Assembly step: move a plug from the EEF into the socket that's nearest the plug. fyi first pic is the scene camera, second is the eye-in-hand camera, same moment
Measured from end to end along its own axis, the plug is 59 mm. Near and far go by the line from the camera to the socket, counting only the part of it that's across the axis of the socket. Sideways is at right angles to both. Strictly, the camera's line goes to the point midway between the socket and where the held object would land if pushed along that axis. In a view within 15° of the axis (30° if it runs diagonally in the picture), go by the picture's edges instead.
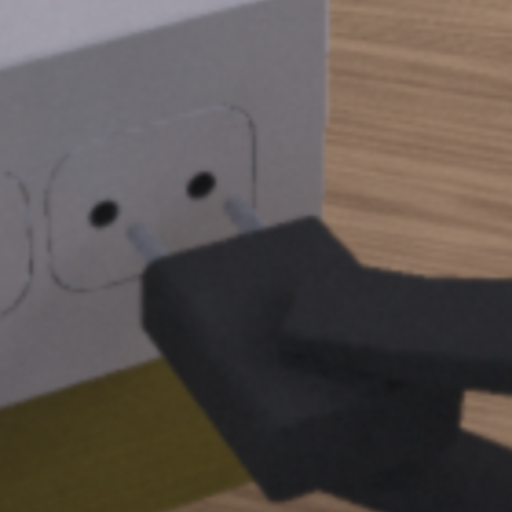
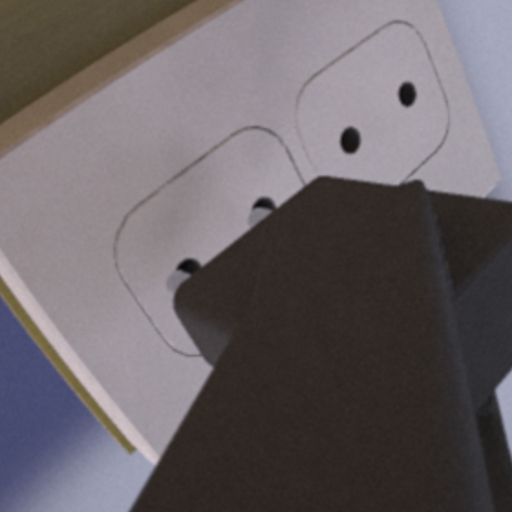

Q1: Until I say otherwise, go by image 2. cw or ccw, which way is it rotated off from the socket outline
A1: cw
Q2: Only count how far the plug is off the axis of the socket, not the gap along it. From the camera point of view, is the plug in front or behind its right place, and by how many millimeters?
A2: In front, 4.2 mm
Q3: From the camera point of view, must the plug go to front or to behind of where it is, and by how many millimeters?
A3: To behind, 4.2 mm
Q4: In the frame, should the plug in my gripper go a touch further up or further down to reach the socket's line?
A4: up
